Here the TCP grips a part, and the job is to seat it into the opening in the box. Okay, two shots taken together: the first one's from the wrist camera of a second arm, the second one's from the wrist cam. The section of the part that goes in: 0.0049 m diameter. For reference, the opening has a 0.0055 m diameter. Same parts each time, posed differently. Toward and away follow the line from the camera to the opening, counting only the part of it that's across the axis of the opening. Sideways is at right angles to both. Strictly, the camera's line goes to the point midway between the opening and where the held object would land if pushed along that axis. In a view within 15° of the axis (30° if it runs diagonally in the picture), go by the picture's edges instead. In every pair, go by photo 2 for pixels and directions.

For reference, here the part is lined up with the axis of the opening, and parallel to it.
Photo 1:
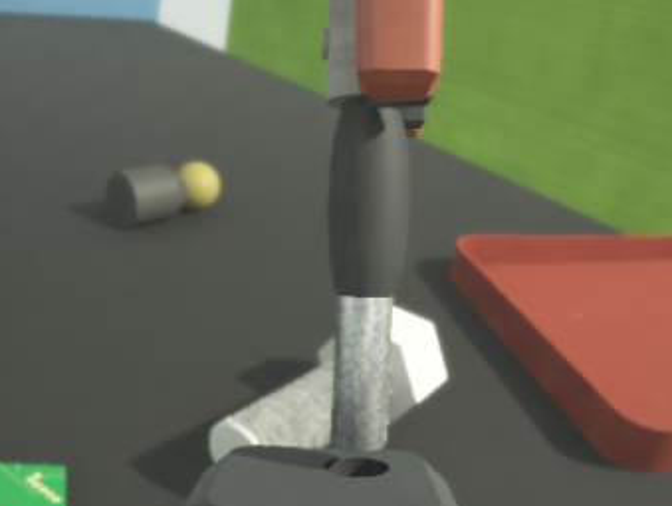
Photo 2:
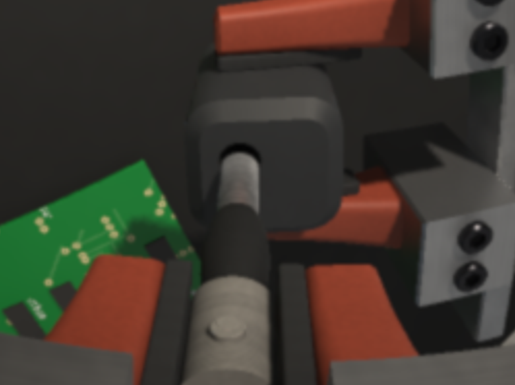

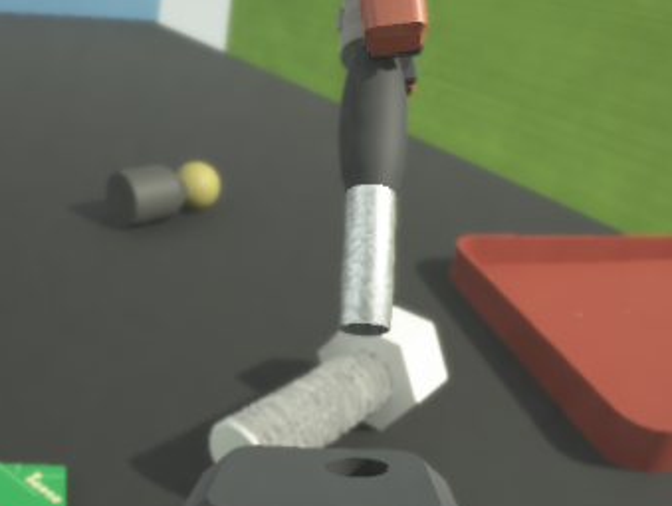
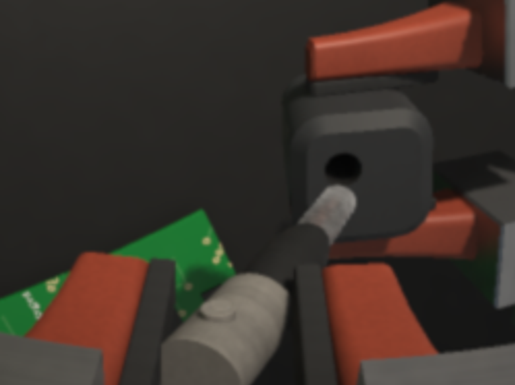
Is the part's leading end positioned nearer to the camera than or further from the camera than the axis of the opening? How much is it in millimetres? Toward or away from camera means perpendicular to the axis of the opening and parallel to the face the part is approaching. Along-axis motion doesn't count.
0.8 mm nearer

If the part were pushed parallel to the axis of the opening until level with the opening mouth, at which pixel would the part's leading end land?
(328, 170)

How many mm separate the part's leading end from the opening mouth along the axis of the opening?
12.2 mm

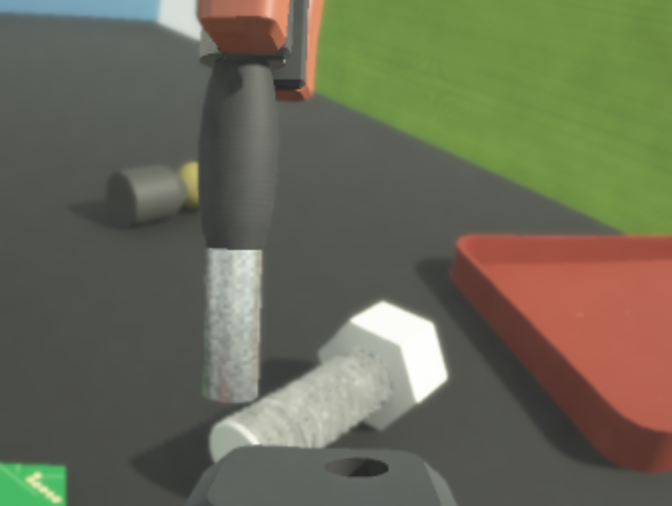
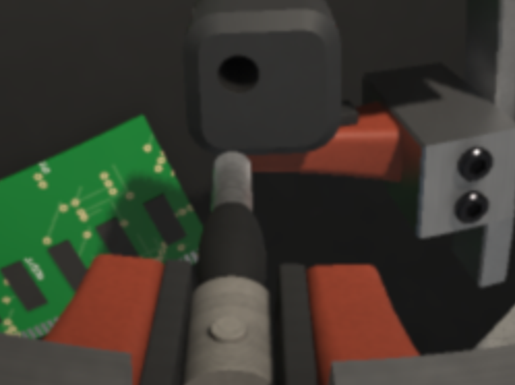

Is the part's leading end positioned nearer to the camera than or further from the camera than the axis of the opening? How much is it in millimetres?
11.4 mm further

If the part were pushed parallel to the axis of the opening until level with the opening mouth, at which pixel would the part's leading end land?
(233, 148)

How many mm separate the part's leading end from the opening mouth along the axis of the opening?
5.7 mm

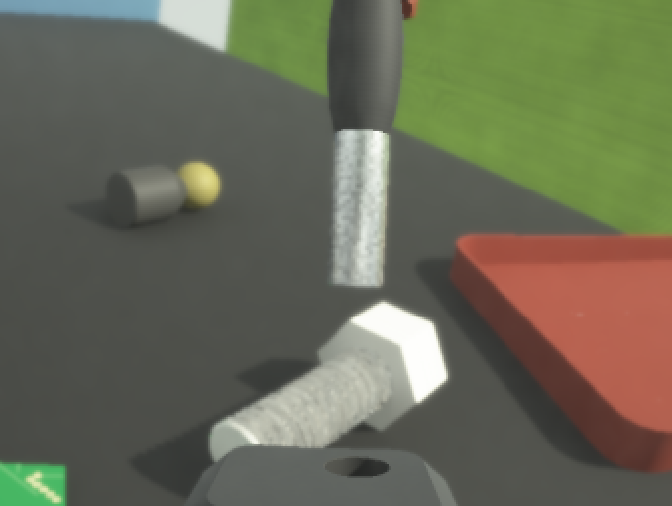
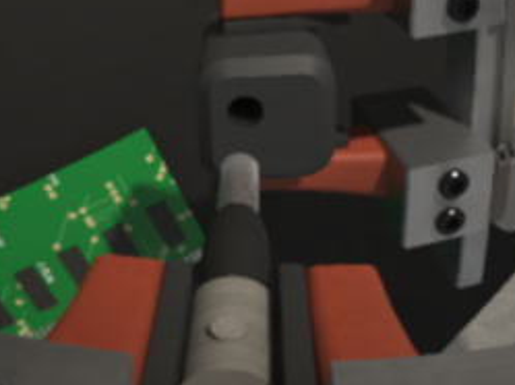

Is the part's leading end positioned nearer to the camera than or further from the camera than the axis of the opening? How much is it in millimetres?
0.9 mm further

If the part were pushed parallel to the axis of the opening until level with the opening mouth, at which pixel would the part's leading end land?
(238, 118)

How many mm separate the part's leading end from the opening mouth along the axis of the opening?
16.2 mm

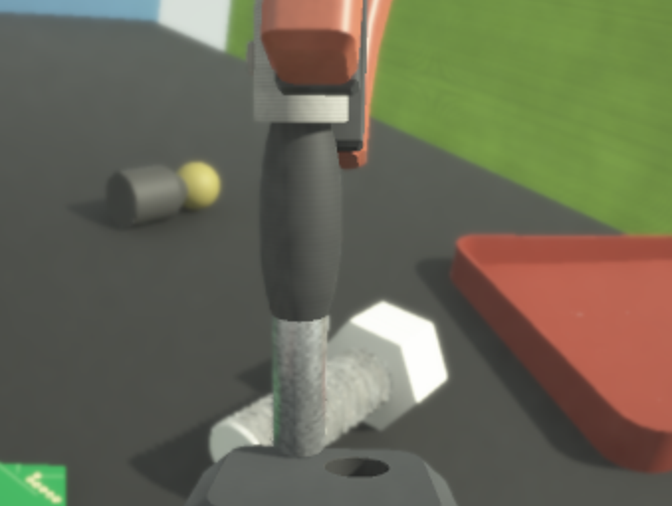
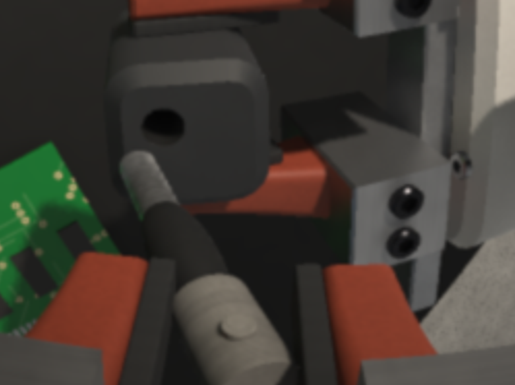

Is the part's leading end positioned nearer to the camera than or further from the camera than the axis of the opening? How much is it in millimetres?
5.3 mm further

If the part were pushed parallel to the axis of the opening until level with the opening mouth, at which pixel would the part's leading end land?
(137, 163)

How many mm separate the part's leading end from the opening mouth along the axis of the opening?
0.6 mm

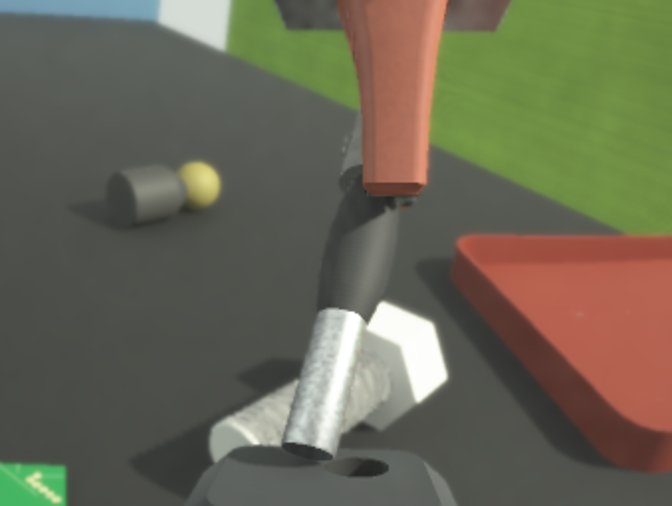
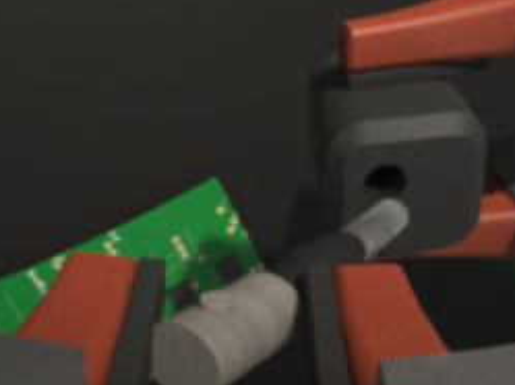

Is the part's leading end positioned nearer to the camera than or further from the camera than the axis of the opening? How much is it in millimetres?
4.3 mm further

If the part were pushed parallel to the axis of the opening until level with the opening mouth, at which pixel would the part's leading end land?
(389, 209)

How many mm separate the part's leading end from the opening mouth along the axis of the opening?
1.5 mm
